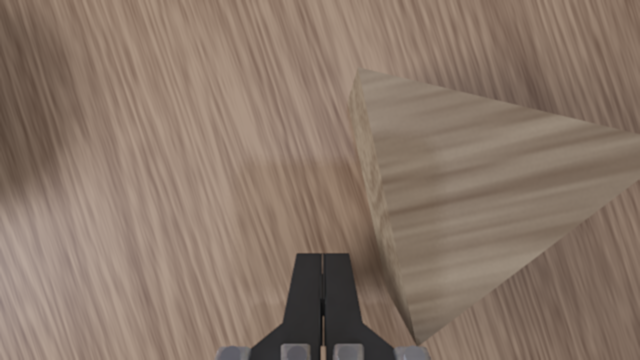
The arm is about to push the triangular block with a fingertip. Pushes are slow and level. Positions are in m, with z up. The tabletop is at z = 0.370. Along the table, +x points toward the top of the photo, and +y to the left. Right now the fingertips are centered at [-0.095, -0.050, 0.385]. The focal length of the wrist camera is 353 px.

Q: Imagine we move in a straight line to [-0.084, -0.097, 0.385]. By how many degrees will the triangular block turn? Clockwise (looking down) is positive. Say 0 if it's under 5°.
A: -49

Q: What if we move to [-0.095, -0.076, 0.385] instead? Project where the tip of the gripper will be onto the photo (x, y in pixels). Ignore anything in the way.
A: [400, 278]

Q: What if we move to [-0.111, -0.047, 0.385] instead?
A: [313, 324]
